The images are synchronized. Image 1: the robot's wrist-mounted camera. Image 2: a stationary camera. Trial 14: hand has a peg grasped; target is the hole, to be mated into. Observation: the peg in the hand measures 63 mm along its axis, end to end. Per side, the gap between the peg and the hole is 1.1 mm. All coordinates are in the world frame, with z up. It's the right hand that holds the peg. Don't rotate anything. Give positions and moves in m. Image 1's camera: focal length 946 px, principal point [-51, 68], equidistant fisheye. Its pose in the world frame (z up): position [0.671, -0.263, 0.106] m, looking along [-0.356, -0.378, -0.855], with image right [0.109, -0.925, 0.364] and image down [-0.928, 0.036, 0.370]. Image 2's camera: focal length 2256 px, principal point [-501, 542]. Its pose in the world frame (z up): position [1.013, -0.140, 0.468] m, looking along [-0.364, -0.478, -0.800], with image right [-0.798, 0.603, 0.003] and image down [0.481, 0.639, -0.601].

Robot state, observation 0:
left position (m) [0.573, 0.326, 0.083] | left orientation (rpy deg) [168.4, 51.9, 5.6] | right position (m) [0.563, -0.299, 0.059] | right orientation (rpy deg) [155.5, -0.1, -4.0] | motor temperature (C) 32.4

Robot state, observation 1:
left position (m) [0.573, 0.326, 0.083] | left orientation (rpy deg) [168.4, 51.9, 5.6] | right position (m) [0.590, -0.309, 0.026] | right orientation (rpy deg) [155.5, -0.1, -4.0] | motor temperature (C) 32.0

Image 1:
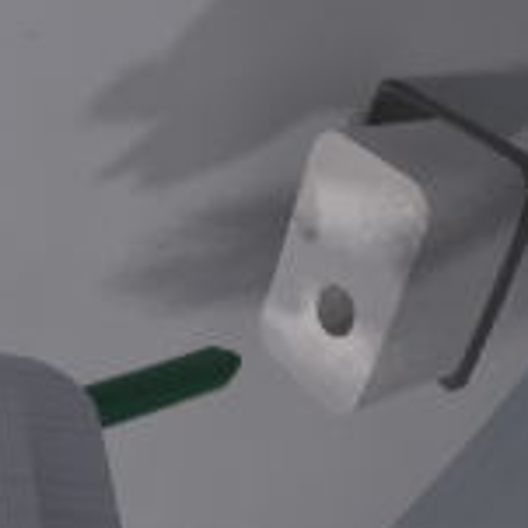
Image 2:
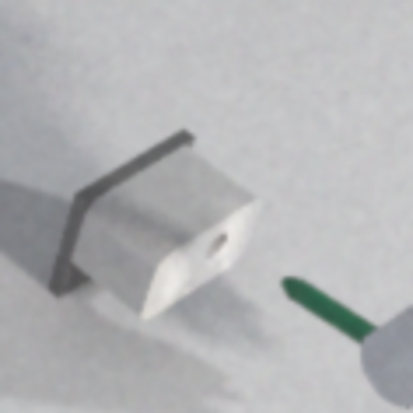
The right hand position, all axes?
[0.590, -0.309, 0.026]
